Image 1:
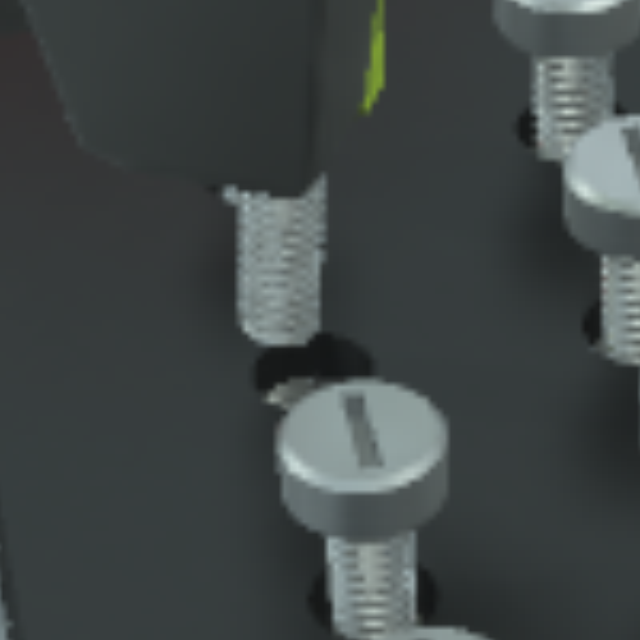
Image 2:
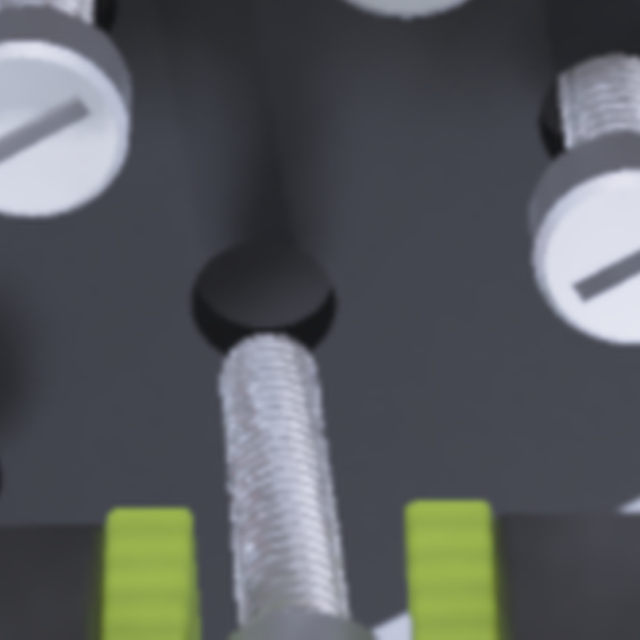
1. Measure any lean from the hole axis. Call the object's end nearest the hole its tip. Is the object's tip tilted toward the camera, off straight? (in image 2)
No.

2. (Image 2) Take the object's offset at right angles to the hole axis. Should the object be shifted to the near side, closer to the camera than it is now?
Yes

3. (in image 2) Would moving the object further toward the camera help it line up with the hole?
Yes

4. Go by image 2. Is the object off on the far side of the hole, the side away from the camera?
Yes

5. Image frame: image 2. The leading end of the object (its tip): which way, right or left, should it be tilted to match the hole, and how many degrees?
Right, 3°

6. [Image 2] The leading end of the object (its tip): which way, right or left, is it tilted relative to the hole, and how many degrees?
Left, 3°
